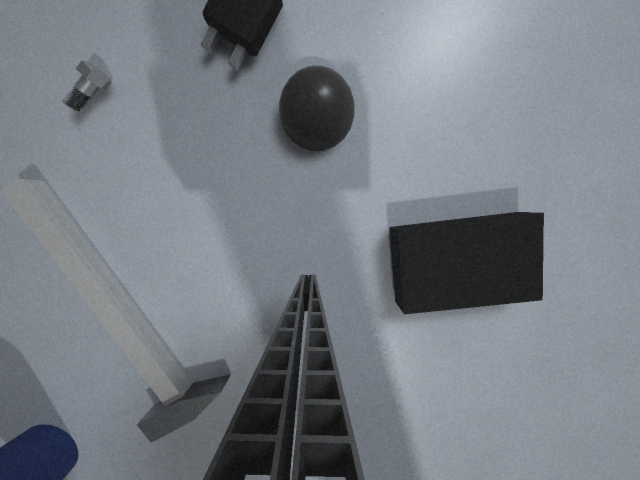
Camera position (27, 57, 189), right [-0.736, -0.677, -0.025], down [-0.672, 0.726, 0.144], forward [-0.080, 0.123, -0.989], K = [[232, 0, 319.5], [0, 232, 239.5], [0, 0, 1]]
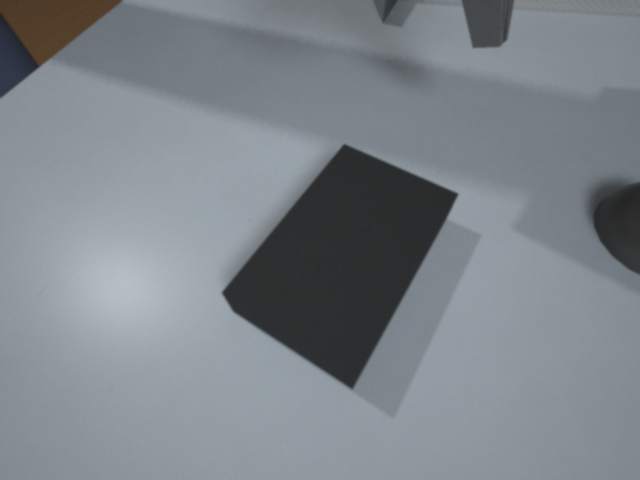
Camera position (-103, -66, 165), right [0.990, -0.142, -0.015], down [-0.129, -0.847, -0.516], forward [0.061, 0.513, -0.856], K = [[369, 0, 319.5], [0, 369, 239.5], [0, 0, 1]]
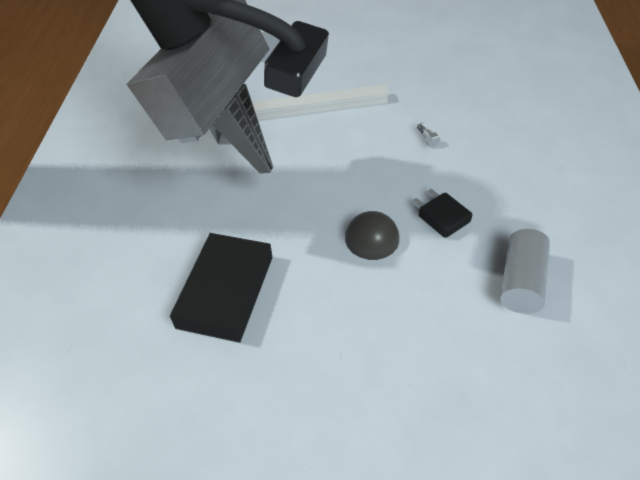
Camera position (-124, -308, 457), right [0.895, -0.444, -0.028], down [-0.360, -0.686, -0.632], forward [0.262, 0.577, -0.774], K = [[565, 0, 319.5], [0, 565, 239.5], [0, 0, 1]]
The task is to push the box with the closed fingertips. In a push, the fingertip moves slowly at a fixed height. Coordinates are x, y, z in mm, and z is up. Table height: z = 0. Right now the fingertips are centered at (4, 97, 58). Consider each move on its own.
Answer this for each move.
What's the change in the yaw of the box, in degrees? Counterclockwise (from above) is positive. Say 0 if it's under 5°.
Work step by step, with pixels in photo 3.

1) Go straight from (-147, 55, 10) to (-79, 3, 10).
Center of mass: (224, 284)
Path: (145, 283) to (230, 296)
Looking along the push, its line passes 11 mm right of the center of mass.
Pushing on the right turns it counterclockwise.
Answer: 23

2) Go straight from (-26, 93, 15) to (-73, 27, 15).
Center of mass: (224, 284)
Path: (245, 210) to (226, 272)
The line of the push goes through the center of mass.
That leaves almost no lever to turn it.
Answer: 0

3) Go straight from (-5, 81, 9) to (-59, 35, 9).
Center of mass: (224, 284)
Path: (269, 215) to (238, 265)
The line of the push goes through the center of mass.
That leaves almost no lever to turn it.
Answer: 0

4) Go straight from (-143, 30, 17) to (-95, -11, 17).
Center of mass: (224, 284)
Path: (154, 296) to (218, 310)
Looking along the push, its line passes 31 mm right of the center of mass.
Pushing on the right turns it counterclockwise.
Answer: 33

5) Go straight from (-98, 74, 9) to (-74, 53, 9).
Center of mass: (224, 284)
Path: (187, 252) to (217, 257)
Looking along the push, its line passes 31 mm left of the center of mass.
Pushing on the left turns it clockwise.
Answer: -14

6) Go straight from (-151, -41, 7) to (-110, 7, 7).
Center of mass: (224, 284)
Path: (171, 366) to (198, 307)
Looking along the push, its line passes 17 mm left of the center of mass.
Pushing on the left turns it clockwise.
Answer: -15
